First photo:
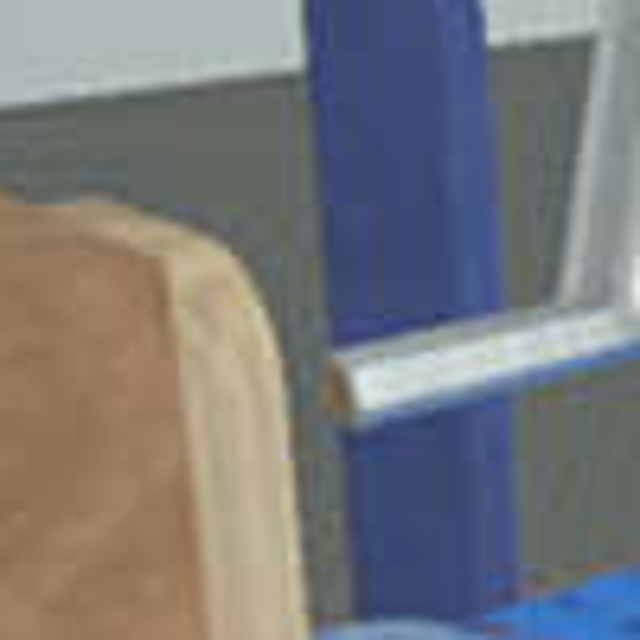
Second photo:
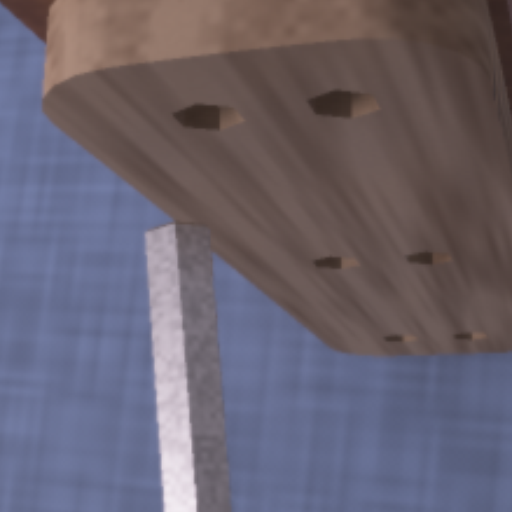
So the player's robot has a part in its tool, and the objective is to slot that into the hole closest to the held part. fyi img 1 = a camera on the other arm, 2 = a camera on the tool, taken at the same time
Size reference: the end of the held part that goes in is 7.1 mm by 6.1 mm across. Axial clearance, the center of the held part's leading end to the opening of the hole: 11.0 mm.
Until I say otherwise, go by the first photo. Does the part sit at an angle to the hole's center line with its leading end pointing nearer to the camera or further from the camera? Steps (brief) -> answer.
Leading end at (336, 393)
30 mm back along its center line: (590, 330)
If it were straight, that would be at (610, 339)
The difference has a component of 16.3 px further from the camera
At about 5.46 px/mm, that's 16.3 / 5.46 = 3.0 mm
Its rear end leans asin(3.0 / 30) = 6° that way, so its leading end points nearer to the camera
=> Nearer
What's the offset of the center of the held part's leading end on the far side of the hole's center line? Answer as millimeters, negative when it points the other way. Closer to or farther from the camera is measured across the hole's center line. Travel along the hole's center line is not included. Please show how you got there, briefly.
The first photo: leading end at (336, 393), hole at (203, 387)
The second photo: leading end at (177, 231), hole at (208, 117)
Let g be the gap along the axis, d the offset away from the first photo's camera, and s the offset downward in the first photo
s ≈ 2.7 mm
In the first photo it looks 11.2 mm out along the axis: 0.92 g - 0.4 d = 11.2
In the second photo it looks -2.7 mm across the axis (right is positive): 1.0 d + 0.03 s = -2.7
Solving: g = 11.0 mm, d = -2.8 mm
=> -2.8
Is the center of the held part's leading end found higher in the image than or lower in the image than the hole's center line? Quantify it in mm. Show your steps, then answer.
Leading end at (336, 393), hole at (203, 387)
Gap along the axis ≈ 11.0 mm
Pushed straight in, it lands at (223, 414)
Its miss has a component of 30.7 px toward the bottom of the picture
Scale that way ≈ 11.51 px/mm
Offset = 30.7 / 11.51 = 2.7 mm
=> 2.7 mm lower
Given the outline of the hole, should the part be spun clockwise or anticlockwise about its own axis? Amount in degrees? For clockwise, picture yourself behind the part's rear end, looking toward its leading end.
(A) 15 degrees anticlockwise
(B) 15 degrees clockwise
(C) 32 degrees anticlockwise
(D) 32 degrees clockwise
A
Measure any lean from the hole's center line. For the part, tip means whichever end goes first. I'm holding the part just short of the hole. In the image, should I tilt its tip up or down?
Up
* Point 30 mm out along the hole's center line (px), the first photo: (494, 333)
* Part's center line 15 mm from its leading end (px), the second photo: (189, 380)
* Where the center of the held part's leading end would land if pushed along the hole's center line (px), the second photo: (180, 127)
